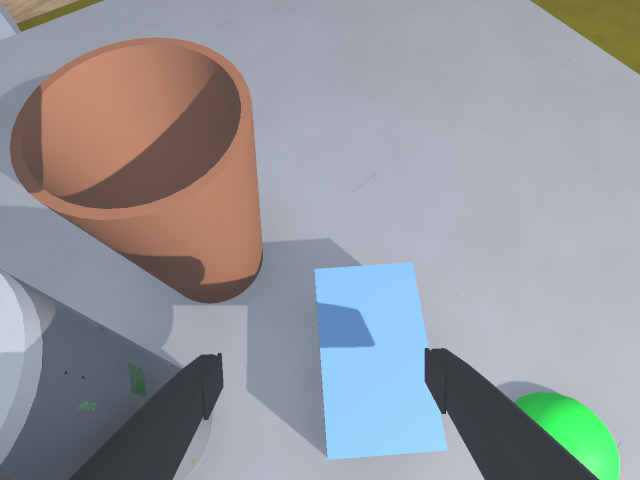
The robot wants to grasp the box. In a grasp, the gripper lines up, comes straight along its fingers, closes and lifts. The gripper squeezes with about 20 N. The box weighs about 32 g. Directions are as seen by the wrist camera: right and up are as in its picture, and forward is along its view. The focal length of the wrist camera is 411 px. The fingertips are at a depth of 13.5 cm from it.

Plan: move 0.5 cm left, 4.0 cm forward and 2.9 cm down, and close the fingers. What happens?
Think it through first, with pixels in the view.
Open fingertips: (234, 407) and (389, 403)
Their height above the table: 1.7 cm
Way in: a finger hits the box at (404, 452).
Answer: A finger hits the box on the way in.

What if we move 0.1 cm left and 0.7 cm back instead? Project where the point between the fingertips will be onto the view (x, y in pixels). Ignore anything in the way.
(319, 374)
